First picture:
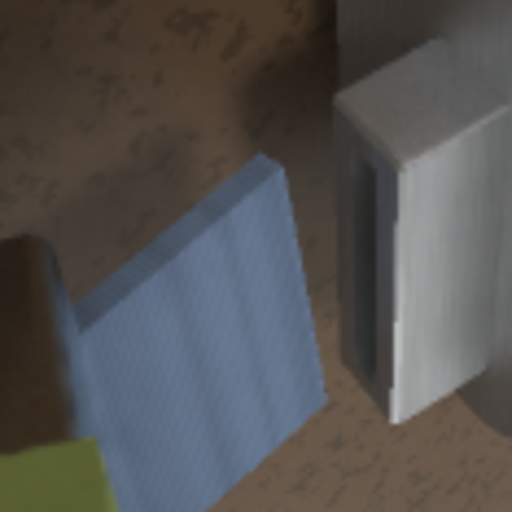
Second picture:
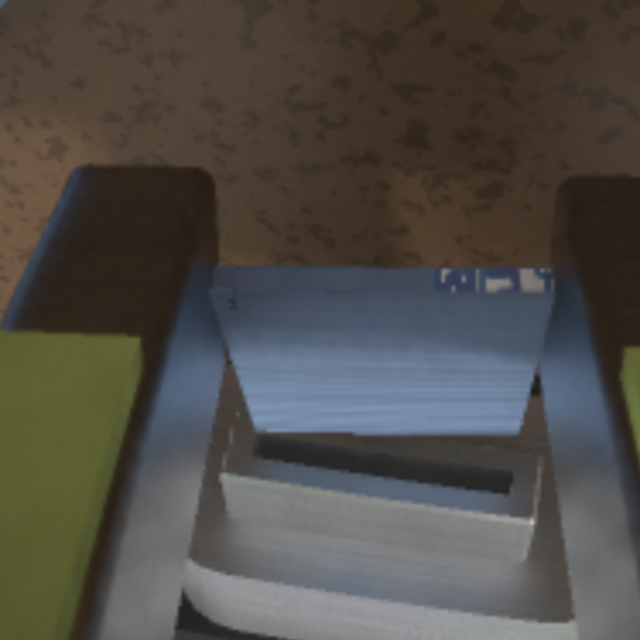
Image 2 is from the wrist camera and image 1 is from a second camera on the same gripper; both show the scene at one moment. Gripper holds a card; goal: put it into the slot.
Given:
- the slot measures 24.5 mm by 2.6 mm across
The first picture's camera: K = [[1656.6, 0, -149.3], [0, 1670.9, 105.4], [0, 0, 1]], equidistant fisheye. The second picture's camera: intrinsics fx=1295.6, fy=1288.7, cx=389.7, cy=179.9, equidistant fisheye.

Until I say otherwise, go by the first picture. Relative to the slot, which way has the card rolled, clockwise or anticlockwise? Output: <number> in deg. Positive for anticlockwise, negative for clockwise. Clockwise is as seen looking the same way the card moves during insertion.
+8
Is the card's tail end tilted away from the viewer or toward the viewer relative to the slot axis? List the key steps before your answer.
If it were straight, the card would be seen about 72° from end-on
It's seen about 66° from end-on
Its tail end leans 72 - 66 = 6° toward the viewer, so its leading end points away from the viewer
Answer: toward
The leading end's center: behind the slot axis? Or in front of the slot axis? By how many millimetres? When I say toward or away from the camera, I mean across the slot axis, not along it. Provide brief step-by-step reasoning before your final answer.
The first picture: leading end at (298, 284), slot at (365, 276)
The second picture: leading end at (387, 423), slot at (382, 465)
Let g be the gap along the axis, d the offset away from the first picture's camera, and s the offset downward in the first picture
s ≈ -1.8 mm
In the first picture it looks 4.3 mm out along the axis: 0.94 g + 0.34 d = 4.3
In the second picture it looks 0.4 mm across the axis (right is positive): -0.77 d - 0.64 s = 0.4
Solving: g = 4.2 mm, d = 1.0 mm
Answer: 1.0 mm behind
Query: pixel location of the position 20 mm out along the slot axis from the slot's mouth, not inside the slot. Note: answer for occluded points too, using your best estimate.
(115, 419)
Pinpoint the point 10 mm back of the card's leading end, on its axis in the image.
(194, 375)
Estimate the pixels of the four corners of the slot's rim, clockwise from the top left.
(352, 146), (376, 172), (374, 386), (355, 362)
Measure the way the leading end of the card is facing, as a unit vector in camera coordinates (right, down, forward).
[0.78, -0.56, 0.28]
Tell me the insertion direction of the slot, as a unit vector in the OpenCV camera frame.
[0.89, -0.45, 0.12]
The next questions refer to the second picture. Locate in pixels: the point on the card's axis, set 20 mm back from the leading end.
(384, 343)
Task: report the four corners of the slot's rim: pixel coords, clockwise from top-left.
(257, 433), (513, 471), (510, 495), (251, 456)
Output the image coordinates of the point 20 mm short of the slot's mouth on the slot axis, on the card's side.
(385, 346)
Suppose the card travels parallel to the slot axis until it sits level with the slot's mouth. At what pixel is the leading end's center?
(386, 445)
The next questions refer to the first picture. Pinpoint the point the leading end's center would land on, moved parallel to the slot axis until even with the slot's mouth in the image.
(348, 255)
